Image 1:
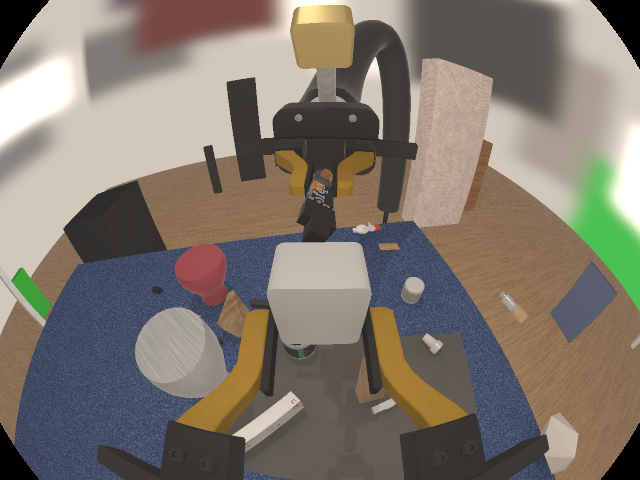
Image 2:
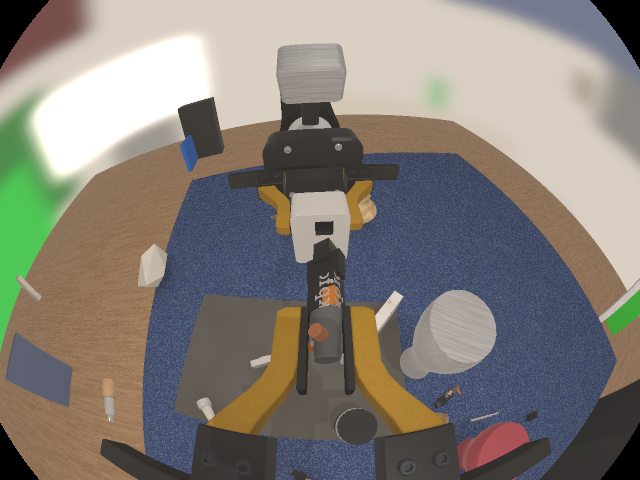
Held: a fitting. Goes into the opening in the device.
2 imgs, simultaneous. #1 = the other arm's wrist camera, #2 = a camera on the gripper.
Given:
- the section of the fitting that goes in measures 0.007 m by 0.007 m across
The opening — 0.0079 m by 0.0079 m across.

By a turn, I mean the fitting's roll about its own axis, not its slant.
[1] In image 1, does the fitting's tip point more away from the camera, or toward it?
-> toward
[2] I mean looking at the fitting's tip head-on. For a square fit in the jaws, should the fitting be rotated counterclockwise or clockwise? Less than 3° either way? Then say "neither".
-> counterclockwise
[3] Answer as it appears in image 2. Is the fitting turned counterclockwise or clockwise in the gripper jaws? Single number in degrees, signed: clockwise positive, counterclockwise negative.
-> -31
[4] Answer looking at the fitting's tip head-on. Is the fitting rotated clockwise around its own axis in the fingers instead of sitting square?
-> yes
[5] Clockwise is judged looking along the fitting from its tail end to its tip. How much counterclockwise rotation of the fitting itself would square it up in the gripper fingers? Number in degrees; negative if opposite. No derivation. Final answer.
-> -31
